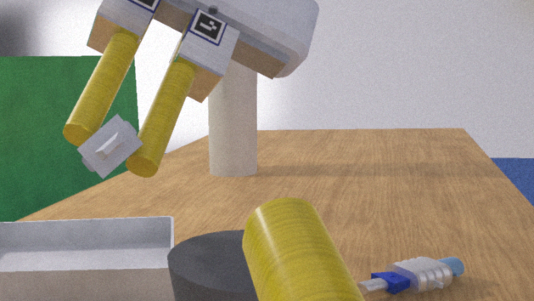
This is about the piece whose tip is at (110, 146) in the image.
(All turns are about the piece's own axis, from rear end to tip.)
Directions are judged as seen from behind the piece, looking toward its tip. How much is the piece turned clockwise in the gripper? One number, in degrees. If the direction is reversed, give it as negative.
-23

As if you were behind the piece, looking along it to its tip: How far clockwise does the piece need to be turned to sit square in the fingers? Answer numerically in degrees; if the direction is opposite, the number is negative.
23

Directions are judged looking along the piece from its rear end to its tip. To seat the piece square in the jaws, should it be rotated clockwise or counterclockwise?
Clockwise
